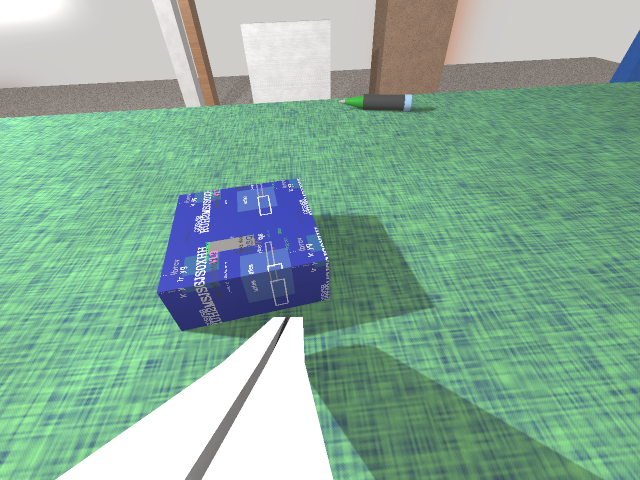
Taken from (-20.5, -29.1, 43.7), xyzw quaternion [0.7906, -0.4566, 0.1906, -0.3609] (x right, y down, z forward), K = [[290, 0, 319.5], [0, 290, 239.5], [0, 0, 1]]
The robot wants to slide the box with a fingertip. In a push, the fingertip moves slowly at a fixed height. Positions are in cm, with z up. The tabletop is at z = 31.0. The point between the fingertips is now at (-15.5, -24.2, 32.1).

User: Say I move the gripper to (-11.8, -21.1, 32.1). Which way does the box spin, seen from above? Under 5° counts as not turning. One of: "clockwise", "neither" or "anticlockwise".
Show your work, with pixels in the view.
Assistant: The push goes from (289, 333) to (282, 256).
In the view, it goes mostly up.
The center of mass is at (248, 243). Projected to the push's height, it's at (249, 248).
The push's line passes right of the center of mass.
Pushing up, right of the center of mass, turns it counterclockwise.
Answer: anticlockwise

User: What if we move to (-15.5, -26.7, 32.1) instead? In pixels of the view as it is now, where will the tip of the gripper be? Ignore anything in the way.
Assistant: (340, 361)

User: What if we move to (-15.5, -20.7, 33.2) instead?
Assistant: (225, 287)

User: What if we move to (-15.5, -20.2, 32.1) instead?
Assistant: (223, 297)
